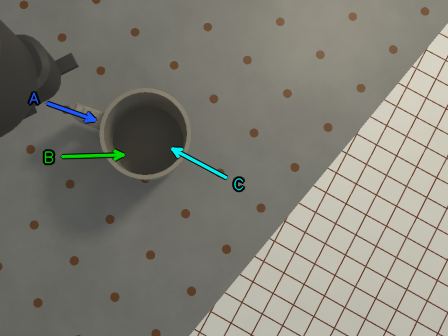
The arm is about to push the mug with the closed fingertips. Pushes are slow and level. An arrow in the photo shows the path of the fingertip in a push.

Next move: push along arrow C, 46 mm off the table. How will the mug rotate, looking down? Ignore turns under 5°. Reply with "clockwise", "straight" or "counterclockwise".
straight

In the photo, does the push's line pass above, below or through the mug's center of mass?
Through it

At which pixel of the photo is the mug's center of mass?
(140, 136)

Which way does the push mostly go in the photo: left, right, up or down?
left
